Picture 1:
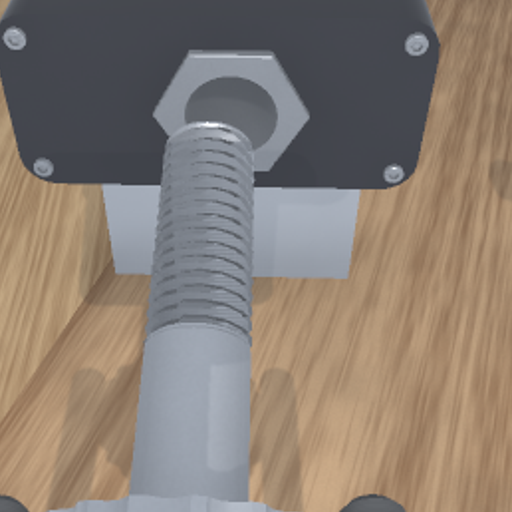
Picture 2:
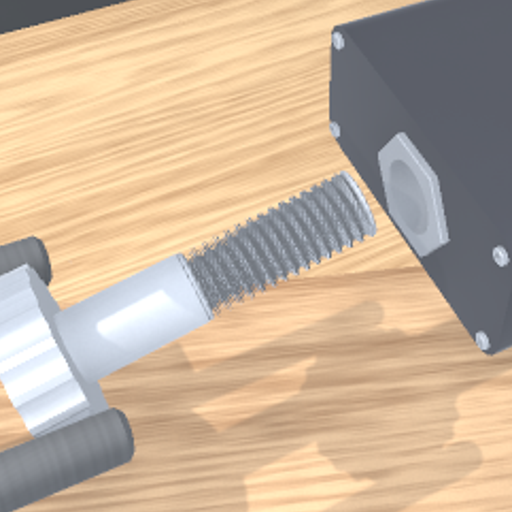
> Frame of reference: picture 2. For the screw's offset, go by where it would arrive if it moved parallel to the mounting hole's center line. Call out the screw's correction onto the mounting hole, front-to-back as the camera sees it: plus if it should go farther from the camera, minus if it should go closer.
-3 mm

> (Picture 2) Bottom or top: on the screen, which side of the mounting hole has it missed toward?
top

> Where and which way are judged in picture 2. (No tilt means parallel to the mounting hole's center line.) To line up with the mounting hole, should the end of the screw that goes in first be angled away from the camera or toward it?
away

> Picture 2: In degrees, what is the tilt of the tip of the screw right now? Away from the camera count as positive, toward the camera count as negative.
-9°

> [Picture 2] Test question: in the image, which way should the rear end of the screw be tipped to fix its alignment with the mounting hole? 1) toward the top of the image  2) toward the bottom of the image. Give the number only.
1

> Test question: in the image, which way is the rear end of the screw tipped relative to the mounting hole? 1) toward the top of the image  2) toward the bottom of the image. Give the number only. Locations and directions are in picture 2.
2

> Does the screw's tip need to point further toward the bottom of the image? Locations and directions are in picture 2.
Yes
